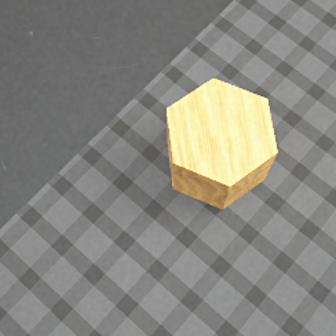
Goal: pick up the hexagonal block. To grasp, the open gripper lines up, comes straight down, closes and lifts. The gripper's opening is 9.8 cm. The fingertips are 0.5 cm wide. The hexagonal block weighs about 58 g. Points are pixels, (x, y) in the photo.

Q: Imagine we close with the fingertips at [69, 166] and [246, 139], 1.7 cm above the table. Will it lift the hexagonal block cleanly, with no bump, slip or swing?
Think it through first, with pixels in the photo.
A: Way in: a finger hits the hexagonal block at [254, 124].
Answer: No.
